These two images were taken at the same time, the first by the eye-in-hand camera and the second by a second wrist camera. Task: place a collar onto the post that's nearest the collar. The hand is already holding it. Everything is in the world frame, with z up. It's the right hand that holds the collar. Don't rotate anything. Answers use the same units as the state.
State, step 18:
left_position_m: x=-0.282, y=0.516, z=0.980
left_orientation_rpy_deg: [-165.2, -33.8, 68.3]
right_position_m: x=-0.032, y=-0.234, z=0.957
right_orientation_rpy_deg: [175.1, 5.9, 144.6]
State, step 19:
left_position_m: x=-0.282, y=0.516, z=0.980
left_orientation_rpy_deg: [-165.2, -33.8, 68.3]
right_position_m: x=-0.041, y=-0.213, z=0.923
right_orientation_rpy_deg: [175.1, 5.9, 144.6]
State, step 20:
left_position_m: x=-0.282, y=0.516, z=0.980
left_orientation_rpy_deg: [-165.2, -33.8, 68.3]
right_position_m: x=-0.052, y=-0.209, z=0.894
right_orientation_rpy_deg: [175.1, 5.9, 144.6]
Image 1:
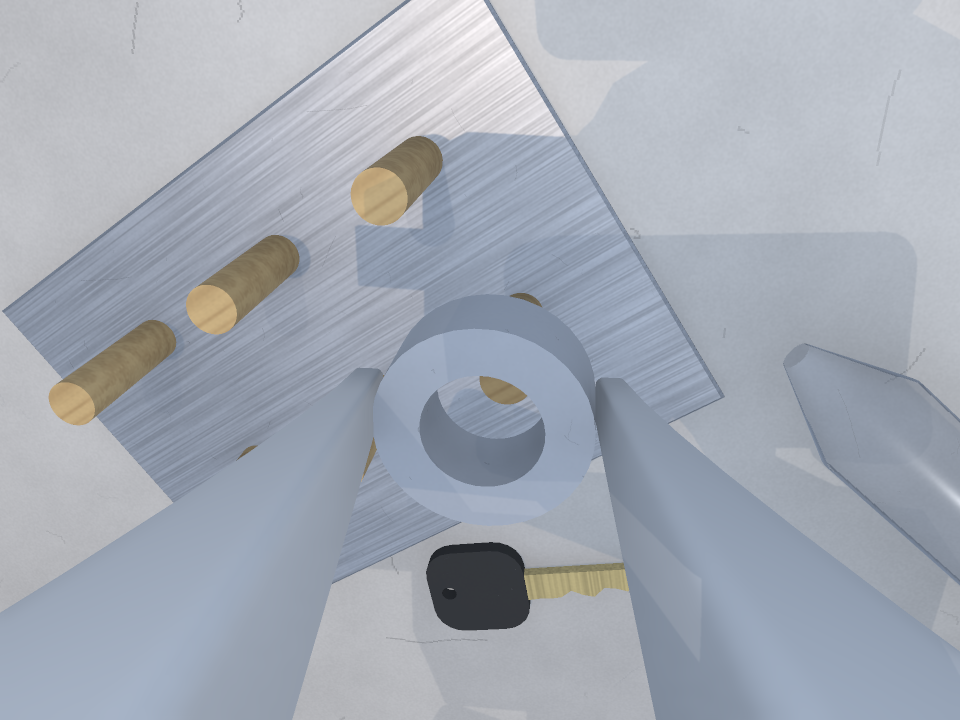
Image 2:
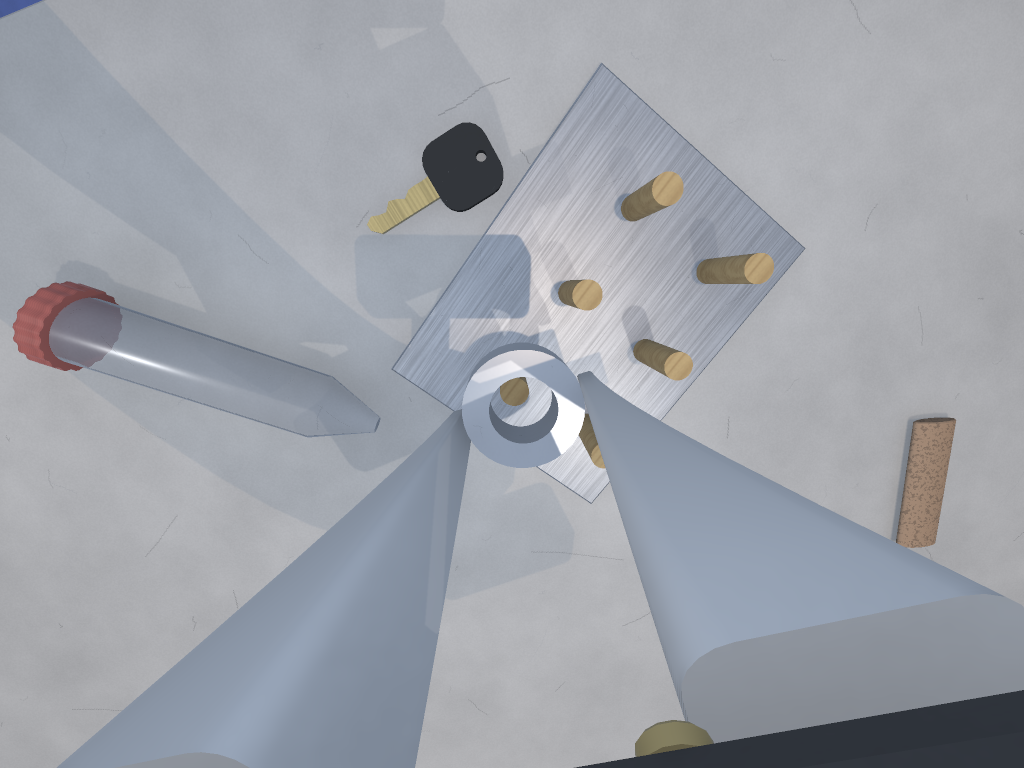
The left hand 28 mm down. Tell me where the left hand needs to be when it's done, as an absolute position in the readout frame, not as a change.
x=-0.282, y=0.516, z=0.952
